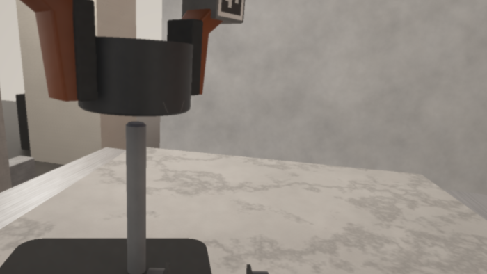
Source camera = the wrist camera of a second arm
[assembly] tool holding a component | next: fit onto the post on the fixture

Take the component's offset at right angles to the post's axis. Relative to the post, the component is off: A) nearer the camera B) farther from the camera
A
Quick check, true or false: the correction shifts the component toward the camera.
False
